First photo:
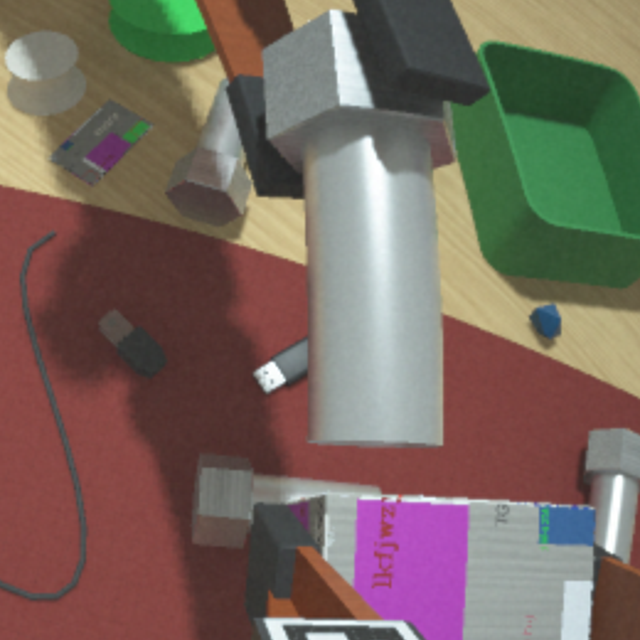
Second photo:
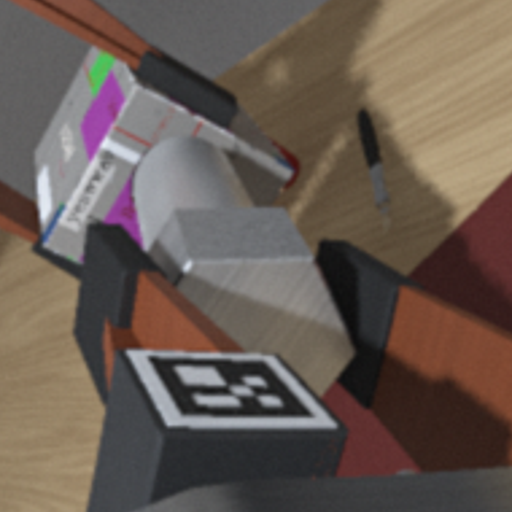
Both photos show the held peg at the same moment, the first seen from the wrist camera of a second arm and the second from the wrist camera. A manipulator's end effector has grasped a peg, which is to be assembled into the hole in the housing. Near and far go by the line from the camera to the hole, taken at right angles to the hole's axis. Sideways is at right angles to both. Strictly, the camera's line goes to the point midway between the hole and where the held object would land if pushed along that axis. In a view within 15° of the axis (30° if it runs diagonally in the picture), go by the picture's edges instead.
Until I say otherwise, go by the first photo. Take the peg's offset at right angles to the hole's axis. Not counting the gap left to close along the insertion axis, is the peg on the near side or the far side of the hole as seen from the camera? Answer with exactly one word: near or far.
near
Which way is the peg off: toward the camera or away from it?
Toward the camera, 4.1 mm.
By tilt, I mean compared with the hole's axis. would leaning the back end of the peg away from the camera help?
yes
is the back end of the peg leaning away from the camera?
no
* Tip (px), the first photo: (375, 444)
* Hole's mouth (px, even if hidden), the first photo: (384, 503)
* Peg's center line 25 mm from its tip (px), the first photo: (374, 314)
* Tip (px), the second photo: (183, 185)
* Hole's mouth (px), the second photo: (179, 184)
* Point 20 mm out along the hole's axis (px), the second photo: (194, 216)
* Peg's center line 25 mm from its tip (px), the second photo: (198, 223)
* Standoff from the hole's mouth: 10.9 mm
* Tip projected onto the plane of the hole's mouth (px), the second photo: (175, 169)
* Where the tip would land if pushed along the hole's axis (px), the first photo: (374, 501)
